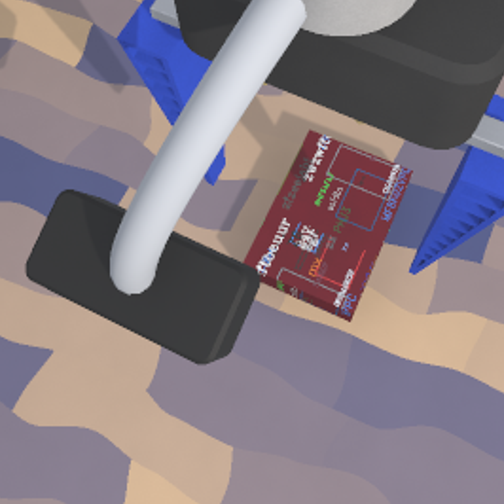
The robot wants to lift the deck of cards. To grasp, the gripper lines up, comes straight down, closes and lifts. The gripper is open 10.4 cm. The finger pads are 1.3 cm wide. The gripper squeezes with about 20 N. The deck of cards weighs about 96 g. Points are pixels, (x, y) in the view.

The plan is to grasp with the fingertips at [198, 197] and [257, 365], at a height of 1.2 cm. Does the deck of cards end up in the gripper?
No
